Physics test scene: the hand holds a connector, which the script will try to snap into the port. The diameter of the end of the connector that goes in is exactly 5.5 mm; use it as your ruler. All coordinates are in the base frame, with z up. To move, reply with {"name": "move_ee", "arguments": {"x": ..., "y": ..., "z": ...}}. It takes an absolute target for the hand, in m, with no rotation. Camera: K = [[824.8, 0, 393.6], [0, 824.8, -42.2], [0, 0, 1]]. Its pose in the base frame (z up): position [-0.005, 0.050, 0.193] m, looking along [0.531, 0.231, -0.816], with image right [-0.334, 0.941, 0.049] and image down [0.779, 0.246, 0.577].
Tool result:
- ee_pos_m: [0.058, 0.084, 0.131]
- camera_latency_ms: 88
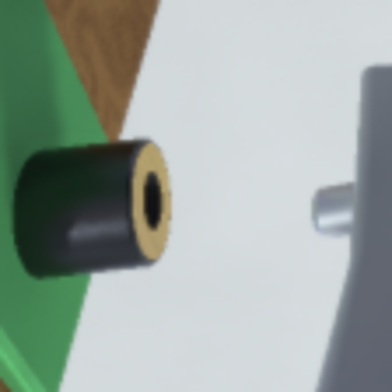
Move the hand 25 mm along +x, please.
{"name": "move_ee", "arguments": {"x": 0.083, "y": 0.084, "z": 0.131}}

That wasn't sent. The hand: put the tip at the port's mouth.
{"name": "move_ee", "arguments": {"x": 0.062, "y": 0.067, "z": 0.130}}
